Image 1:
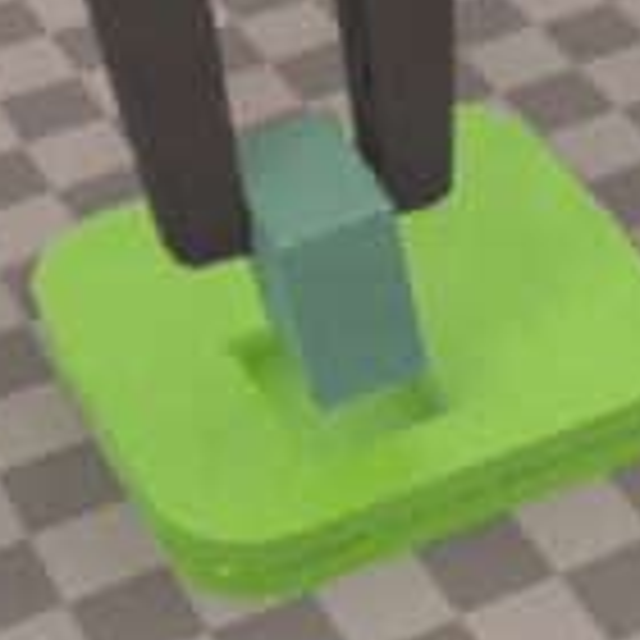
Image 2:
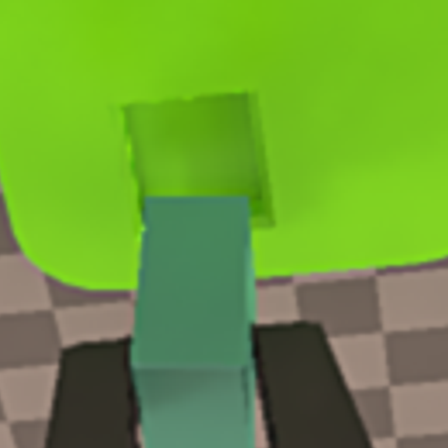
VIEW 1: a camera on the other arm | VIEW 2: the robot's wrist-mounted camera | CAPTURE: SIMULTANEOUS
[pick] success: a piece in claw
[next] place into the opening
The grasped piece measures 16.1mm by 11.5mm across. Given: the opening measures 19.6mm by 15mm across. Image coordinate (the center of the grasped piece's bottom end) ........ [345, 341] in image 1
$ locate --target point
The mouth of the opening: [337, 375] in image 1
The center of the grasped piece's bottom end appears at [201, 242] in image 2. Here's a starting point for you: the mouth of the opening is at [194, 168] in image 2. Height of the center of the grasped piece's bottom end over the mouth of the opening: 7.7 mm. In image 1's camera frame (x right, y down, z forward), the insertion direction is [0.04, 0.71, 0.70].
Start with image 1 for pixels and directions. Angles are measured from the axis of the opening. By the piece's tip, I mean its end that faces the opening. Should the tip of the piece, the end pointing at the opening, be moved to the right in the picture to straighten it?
No
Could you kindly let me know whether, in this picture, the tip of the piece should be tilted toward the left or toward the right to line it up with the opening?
The tip should be tilted toward the left.
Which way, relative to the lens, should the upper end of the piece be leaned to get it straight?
Away from the lens
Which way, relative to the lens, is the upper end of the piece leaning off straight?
Toward the lens
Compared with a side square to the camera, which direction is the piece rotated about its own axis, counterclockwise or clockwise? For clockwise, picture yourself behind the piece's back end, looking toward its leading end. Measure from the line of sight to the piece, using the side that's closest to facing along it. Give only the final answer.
Counterclockwise
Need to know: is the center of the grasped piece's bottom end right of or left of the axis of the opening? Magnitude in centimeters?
0.13 cm right
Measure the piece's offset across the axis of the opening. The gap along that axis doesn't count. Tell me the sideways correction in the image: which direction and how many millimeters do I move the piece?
Left, 1.3 mm
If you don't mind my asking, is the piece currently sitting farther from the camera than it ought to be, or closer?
closer
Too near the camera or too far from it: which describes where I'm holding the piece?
Too near the camera.
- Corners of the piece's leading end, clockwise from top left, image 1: [263, 312], [368, 270], [429, 371], [320, 415]
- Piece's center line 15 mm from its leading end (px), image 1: [316, 230]
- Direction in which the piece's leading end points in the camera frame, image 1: [0.09, 0.64, 0.76]
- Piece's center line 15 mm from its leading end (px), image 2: [196, 355]
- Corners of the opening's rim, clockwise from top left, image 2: [119, 111], [248, 98], [265, 222], [143, 233]
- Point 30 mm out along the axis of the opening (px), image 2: [205, 380]
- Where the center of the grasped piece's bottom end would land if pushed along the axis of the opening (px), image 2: [199, 194]
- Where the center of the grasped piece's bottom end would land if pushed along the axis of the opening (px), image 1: [354, 398]
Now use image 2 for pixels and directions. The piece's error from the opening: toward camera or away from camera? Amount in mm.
Away from camera, 4.2 mm.
